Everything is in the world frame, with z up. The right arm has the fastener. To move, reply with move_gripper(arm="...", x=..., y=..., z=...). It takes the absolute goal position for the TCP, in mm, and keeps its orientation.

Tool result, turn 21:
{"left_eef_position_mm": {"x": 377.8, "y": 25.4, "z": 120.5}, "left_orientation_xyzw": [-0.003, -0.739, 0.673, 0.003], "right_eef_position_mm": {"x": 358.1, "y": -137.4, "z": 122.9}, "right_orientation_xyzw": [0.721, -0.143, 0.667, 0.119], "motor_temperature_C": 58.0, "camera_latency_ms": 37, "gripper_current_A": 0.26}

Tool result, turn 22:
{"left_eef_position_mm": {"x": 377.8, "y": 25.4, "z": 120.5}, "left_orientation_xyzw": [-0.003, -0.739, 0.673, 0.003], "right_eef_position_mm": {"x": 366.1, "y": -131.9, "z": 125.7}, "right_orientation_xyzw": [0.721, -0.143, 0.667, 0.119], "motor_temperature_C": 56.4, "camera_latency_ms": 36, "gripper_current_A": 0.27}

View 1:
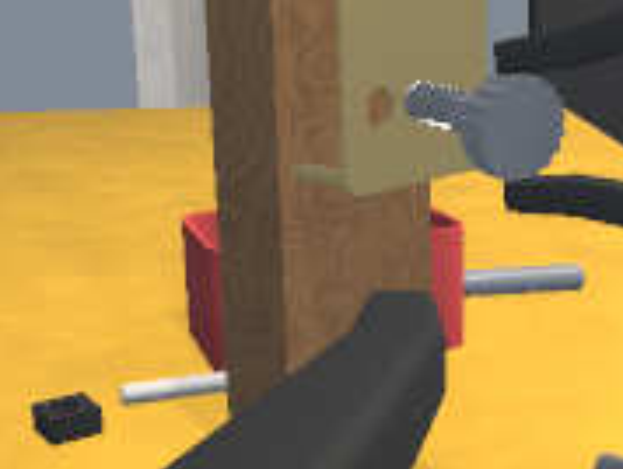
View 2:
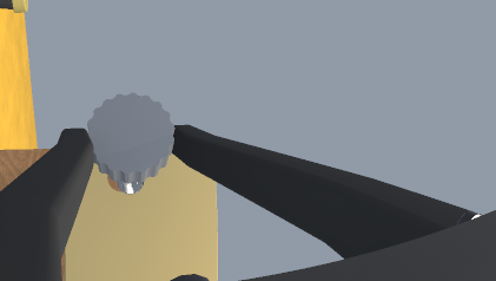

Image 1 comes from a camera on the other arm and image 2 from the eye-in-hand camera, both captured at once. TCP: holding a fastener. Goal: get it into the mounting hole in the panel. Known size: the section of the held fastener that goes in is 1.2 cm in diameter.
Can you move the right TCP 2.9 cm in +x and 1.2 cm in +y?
move_gripper(arm="right", x=395.1, y=-119.9, z=125.7)
